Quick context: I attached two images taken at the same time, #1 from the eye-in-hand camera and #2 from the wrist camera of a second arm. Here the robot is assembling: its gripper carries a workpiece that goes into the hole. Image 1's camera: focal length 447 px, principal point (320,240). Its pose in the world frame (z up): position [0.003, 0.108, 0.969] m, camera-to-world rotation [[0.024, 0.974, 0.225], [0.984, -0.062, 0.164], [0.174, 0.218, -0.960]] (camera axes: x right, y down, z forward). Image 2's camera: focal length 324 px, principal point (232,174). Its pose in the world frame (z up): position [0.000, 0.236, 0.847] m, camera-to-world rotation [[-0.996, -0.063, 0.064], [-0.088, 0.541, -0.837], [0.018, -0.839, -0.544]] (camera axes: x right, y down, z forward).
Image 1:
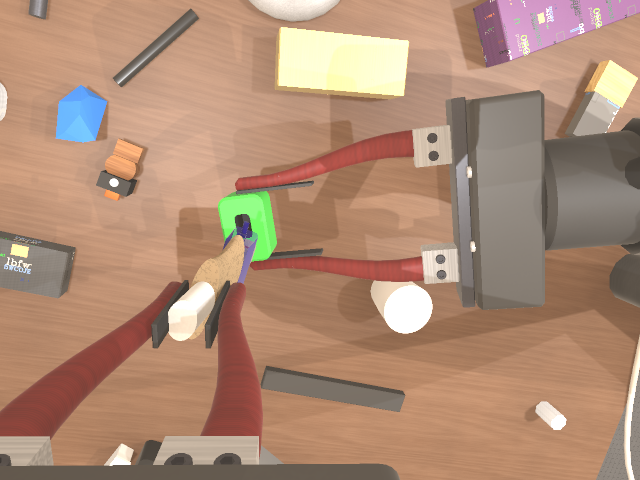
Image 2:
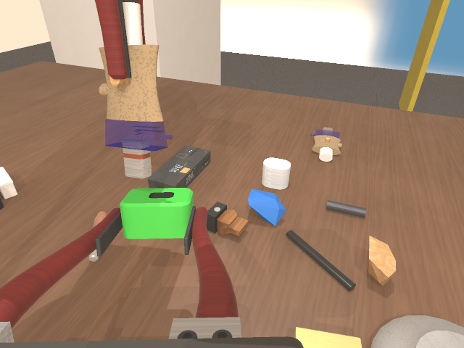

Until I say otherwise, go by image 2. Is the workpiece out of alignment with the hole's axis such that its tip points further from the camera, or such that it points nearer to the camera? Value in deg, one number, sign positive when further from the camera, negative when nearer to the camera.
-2
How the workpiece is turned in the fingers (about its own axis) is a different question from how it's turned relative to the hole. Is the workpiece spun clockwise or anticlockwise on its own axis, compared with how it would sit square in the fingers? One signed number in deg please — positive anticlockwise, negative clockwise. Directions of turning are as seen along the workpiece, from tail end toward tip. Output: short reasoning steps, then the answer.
Across its tip, its midline runs from (129,174) to (148,177)
Square in the fingers, that would run from (127,175) to (149,176)
So it's rolled about 17° clockwise
Final answer: -17
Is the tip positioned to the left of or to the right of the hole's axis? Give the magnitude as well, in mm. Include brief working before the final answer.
Tip at (138,175), hole at (161,195)
Gap along the axis ≈ 11.4 mm
Pushed straight in, it lands at (140,197)
Its miss has a component of 21.1 px to the left
Scale that way ≈ 2.06 px/mm
Offset = 21.1 / 2.06 = 10.2 mm
Final answer: 10.2 mm left
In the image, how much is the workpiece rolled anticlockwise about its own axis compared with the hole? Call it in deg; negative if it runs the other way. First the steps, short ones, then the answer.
Across its tip, its midline runs from (129,174) to (148,177)
Matched to the hole, that would run from (126,175) to (150,175)
So it's rolled about 27° clockwise
Final answer: -27
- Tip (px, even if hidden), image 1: (246,251)
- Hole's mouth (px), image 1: (243,226)
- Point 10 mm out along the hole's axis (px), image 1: (238,231)
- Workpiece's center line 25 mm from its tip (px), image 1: (230,268)
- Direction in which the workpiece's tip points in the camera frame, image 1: [0.12, -0.27, 0.96]
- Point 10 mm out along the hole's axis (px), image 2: (160,176)
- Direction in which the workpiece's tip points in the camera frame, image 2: [0.00, 0.96, 0.28]
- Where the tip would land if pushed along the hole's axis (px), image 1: (252,244)
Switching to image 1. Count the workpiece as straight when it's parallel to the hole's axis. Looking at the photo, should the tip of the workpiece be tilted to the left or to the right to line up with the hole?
To the left.
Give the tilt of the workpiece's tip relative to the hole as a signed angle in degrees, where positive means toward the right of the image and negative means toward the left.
+2°
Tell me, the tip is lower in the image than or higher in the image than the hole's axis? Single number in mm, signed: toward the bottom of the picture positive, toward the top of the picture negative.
9.5
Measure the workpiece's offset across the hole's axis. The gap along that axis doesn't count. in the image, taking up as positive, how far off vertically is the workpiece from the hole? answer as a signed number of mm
-9.5 mm
